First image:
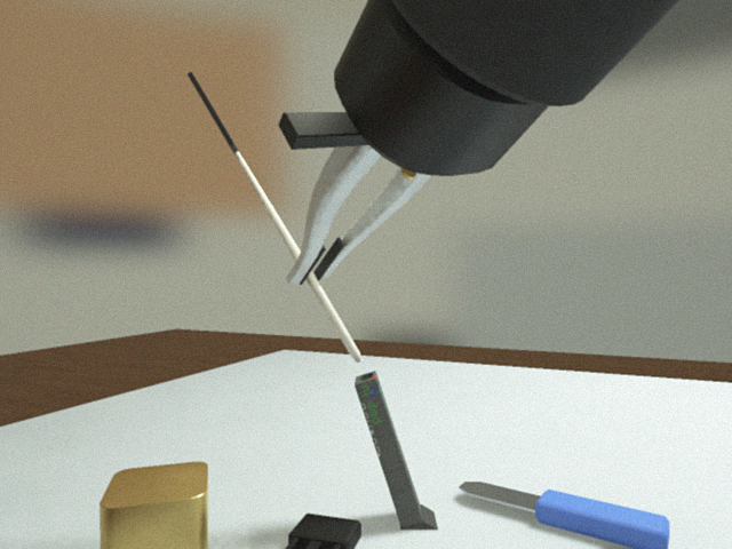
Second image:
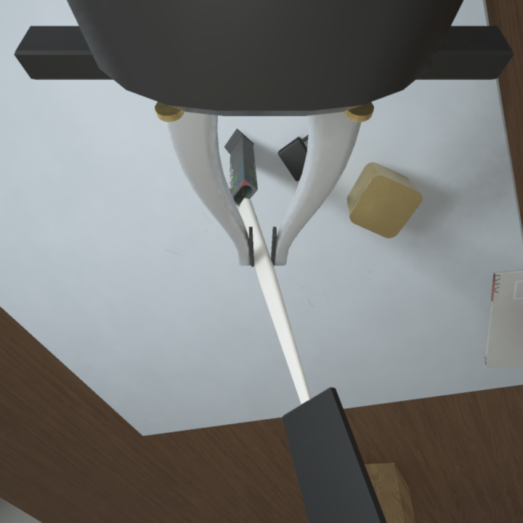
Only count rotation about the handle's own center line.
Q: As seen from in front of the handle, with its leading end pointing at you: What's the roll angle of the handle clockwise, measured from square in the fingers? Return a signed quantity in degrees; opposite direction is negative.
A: -33
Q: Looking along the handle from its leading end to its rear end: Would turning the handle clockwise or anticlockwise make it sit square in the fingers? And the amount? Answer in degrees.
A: 33° clockwise
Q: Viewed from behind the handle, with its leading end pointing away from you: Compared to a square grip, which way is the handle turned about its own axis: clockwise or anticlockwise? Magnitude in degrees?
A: 33° clockwise
